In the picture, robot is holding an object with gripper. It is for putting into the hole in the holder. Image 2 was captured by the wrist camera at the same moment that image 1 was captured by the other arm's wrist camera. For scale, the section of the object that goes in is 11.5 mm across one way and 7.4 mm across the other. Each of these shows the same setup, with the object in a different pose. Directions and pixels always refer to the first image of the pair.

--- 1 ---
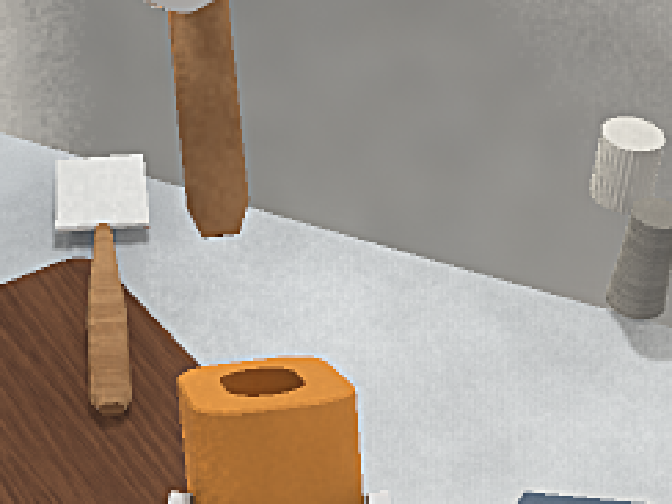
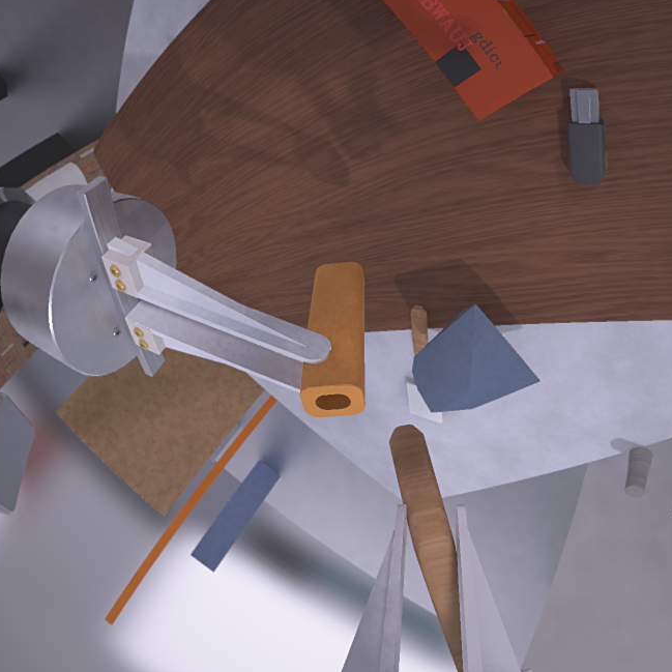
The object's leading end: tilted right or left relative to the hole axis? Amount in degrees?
Right, 1°
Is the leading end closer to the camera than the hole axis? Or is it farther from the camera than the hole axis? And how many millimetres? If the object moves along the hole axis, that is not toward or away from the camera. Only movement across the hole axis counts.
Farther, 23.4 mm
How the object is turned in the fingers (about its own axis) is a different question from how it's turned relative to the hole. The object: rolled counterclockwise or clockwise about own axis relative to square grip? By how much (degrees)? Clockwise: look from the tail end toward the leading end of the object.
0°
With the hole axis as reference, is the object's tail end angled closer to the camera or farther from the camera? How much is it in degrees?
Farther, 7°
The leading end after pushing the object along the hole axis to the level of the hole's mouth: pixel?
(229, 339)

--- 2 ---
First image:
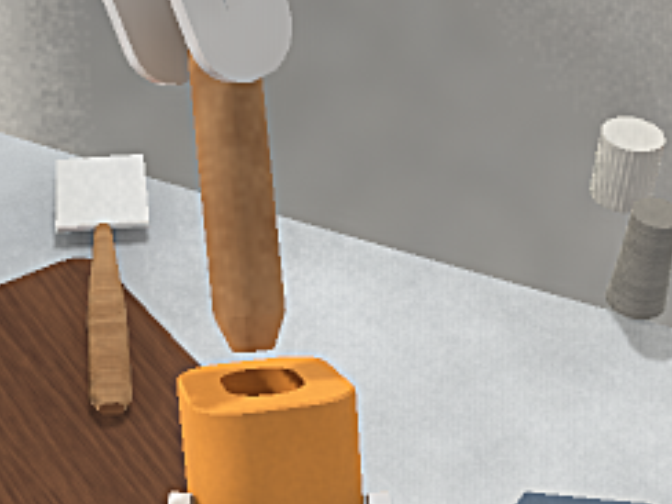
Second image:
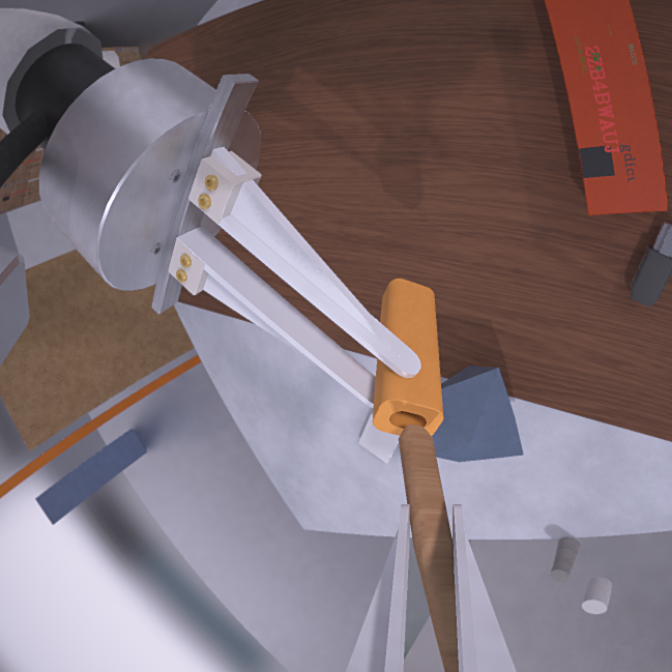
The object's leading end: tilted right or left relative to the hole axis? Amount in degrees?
Right, 1°
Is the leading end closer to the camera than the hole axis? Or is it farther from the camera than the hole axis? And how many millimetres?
Farther, 1.8 mm
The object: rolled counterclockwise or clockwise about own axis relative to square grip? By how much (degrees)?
Clockwise, 25°
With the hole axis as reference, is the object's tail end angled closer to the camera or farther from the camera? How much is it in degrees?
Farther, 7°
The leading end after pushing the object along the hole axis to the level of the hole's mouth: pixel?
(255, 377)
